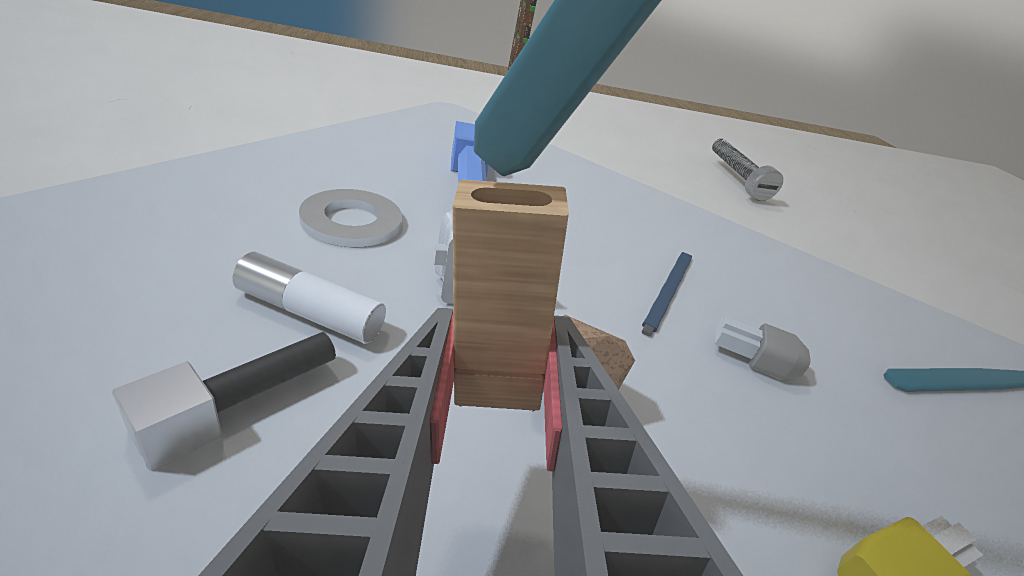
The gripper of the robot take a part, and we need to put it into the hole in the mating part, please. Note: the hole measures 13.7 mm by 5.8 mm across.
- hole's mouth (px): (511, 196)
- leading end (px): (490, 162)
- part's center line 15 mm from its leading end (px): (543, 88)
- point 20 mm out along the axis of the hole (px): (520, 70)
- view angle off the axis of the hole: 64.1°
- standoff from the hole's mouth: 4.5 mm
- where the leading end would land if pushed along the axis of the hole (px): (489, 186)

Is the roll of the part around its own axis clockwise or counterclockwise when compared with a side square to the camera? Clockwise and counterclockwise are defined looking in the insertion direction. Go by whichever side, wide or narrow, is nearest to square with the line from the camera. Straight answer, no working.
clockwise

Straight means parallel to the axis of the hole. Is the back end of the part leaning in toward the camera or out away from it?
toward

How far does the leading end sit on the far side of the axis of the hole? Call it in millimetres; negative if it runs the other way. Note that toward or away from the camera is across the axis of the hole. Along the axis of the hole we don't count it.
+3.3

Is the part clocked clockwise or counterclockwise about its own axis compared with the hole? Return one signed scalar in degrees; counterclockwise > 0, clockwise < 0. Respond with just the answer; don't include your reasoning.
-18.8

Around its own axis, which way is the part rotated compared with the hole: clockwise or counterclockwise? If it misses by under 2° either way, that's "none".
clockwise

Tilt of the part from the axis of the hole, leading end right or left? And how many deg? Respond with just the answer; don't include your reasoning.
left, 30.4°

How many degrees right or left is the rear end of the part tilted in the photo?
30.4° right.
